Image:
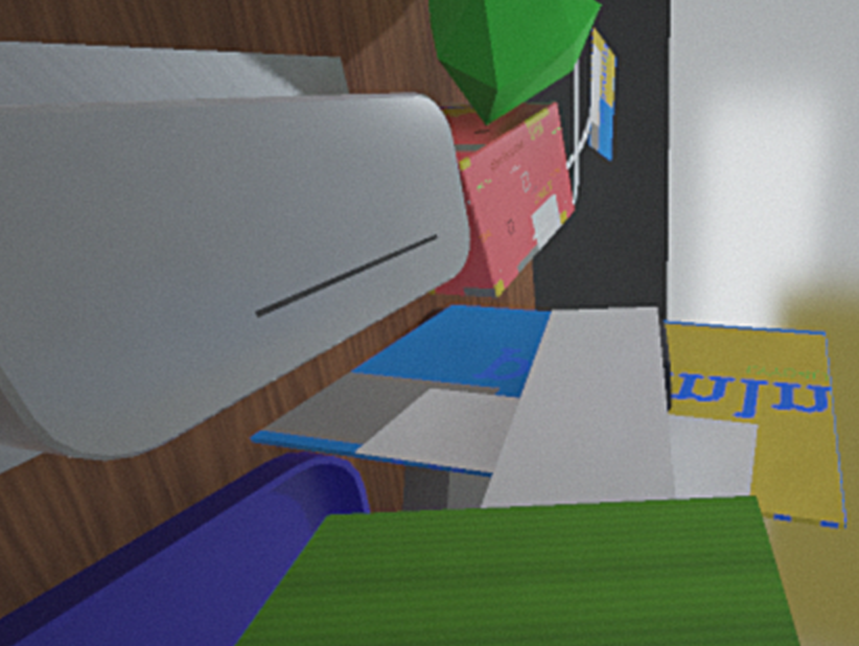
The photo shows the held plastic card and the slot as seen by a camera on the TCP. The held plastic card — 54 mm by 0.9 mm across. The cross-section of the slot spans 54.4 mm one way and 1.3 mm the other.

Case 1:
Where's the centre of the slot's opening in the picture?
x=364, y=267
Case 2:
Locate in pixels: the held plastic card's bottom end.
x=374, y=358
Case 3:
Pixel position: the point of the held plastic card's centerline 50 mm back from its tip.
x=619, y=382
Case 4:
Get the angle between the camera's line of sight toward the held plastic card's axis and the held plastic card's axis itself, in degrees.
50°
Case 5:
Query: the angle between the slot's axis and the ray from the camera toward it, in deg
48°
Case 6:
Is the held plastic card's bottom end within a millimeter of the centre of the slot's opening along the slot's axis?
no
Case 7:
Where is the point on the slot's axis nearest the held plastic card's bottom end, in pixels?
x=420, y=270
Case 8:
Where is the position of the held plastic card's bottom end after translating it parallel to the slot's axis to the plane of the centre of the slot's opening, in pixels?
x=313, y=351
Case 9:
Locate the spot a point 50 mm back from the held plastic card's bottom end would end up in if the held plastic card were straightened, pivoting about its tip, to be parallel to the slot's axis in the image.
x=619, y=382
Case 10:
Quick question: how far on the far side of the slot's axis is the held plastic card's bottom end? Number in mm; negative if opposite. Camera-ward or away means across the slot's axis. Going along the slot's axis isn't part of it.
-12.0
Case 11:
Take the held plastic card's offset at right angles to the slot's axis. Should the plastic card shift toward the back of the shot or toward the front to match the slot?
Toward the back
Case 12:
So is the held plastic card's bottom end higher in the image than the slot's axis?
no
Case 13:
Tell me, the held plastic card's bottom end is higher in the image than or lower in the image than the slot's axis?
lower
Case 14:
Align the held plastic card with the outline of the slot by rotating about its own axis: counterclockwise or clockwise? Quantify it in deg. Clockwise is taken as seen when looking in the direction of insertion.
0°
